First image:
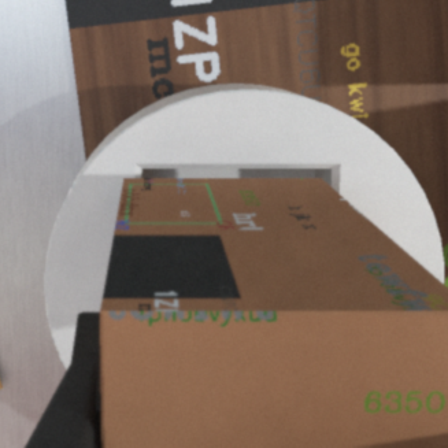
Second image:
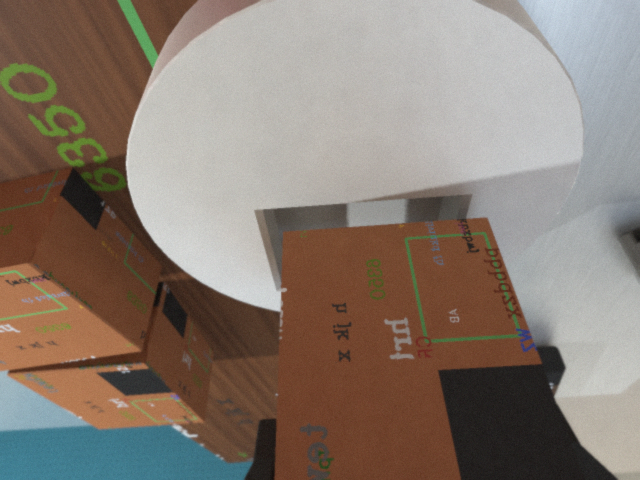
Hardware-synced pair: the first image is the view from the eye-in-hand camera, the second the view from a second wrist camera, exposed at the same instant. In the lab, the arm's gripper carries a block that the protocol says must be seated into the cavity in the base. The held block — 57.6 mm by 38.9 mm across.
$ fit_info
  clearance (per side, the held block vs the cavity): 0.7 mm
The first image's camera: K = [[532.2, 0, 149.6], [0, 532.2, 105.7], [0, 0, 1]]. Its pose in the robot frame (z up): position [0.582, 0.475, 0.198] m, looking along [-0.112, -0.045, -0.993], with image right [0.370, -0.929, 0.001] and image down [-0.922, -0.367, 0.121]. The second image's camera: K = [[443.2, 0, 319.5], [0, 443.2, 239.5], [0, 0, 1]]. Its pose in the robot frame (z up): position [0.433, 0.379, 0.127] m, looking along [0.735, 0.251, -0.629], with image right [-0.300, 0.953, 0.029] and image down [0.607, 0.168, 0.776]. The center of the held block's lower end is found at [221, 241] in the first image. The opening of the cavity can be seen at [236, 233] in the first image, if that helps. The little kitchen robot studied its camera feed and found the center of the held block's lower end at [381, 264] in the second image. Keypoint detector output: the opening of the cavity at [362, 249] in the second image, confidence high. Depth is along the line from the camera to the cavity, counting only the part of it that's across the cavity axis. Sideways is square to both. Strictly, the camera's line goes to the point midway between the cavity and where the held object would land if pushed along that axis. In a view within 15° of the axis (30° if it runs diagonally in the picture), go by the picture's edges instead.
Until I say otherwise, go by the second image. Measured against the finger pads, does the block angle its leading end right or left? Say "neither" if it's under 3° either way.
neither
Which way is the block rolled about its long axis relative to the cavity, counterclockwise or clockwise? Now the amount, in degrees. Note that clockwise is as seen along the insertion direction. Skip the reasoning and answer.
0°
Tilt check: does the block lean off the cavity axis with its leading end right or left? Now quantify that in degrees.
0°
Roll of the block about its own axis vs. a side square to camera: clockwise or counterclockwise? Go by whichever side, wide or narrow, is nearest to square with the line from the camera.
clockwise
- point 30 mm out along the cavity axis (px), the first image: [255, 275]
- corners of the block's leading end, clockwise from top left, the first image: [125, 179], [318, 179], [313, 300], [126, 300]
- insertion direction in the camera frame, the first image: [0.00, -0.12, 0.99]
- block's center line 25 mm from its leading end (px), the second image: [392, 335]
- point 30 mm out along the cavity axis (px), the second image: [371, 332]
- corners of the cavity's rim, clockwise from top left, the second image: [261, 214], [464, 199], [444, 277], [281, 288]
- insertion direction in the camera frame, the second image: [-0.03, -0.78, 0.63]
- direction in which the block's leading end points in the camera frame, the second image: [-0.03, -0.76, 0.65]
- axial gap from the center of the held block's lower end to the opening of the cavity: 6.6 mm
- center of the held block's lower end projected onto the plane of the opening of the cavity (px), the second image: [379, 248]
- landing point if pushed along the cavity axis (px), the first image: [218, 233]
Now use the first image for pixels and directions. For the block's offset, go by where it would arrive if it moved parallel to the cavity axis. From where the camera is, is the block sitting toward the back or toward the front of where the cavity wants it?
front
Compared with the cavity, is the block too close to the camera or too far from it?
Too close
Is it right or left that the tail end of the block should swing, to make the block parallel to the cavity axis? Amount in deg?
0°
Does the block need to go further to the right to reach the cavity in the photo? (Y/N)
Y
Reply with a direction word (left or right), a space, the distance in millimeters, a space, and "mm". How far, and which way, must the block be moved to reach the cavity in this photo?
right 5.2 mm
